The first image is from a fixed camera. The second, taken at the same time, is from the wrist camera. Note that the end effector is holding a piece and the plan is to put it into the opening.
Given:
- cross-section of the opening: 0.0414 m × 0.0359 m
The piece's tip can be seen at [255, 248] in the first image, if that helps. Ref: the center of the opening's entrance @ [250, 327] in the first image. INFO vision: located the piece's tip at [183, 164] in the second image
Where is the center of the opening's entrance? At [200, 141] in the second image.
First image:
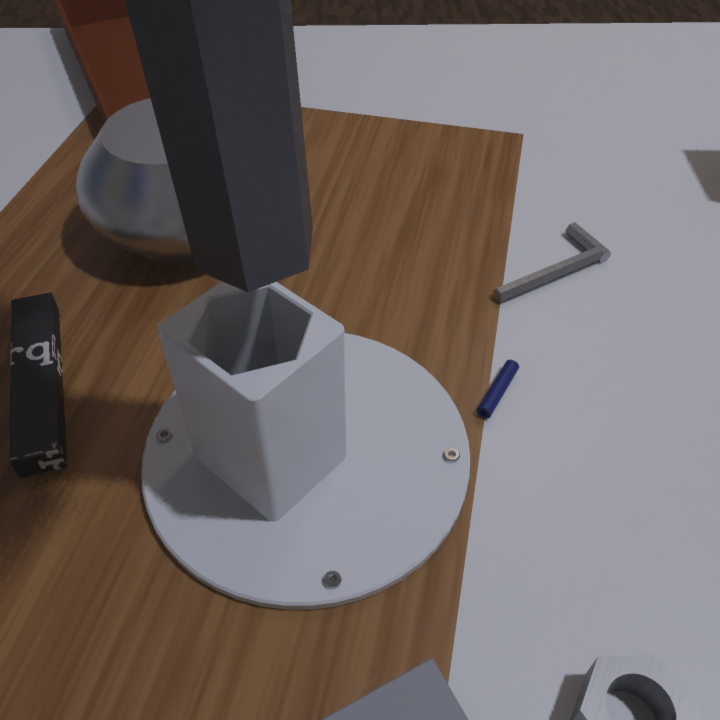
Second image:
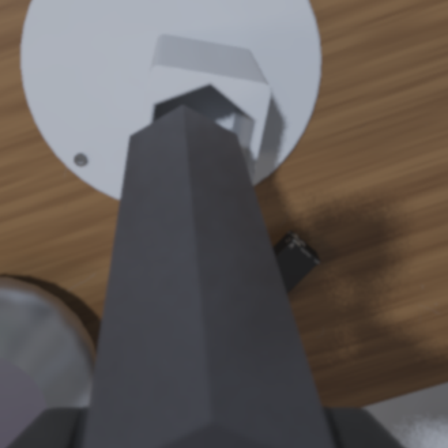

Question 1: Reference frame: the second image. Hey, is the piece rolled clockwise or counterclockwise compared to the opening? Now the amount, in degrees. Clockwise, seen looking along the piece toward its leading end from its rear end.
10° counterclockwise
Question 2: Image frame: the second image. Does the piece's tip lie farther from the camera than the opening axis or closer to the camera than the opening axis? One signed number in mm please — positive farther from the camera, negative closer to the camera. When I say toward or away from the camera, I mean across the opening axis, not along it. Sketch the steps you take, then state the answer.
The second image: leading end at [183, 164], opening at [200, 141]
The first image: leading end at [255, 248], opening at [250, 327]
Let g be the gap along the axis, d the offset away from the second image's camera, and s the offset to the right in the second image
s ≈ -5.9 mm
In the second image it looks 6.6 mm out along the axis: 0.28 g + 0.96 d + 0.04 s = 6.6
In the first image it looks 23.3 mm out along the axis: 0.7 g + 0.47 d - 0.54 s = 23.3
Solving: g = 29.8 mm, d = -1.6 mm
So: -1.6
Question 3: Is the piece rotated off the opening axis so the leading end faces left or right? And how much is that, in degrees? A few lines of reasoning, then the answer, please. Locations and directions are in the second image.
Leading end at [183, 164]
50 mm back along its center line: [188, 231]
If it were straight, that would be at [184, 226]
The difference has a component of 4.2 px right
At about 3.98 px/mm, that's 4.2 / 3.98 = 1.1 mm
Its rear end leans asin(1.1 / 50) = 1° that way, so its leading end points left
So: 1° left
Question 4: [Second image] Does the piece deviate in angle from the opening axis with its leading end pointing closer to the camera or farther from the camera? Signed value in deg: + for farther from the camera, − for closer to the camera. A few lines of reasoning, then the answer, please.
If it were straight, the piece would be seen about 18° from end-on
It's seen about 20° from end-on
Its rear end leans 20 - 18 = 2° farther from the camera, so its leading end points closer to the camera
So: -2
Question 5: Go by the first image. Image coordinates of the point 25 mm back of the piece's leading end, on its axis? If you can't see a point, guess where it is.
[243, 178]
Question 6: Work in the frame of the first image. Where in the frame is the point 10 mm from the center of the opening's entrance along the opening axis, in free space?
[247, 305]
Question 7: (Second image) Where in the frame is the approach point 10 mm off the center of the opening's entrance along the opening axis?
[201, 150]
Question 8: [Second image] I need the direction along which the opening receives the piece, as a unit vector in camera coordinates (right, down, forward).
[-0.03, -0.38, 0.92]
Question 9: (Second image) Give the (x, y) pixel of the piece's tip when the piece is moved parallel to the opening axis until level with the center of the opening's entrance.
[183, 137]
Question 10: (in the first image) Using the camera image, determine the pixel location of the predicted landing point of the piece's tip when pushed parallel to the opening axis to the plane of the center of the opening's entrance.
[265, 317]
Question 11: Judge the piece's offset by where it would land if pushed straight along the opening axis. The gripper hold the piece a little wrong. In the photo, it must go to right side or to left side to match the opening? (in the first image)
Left side
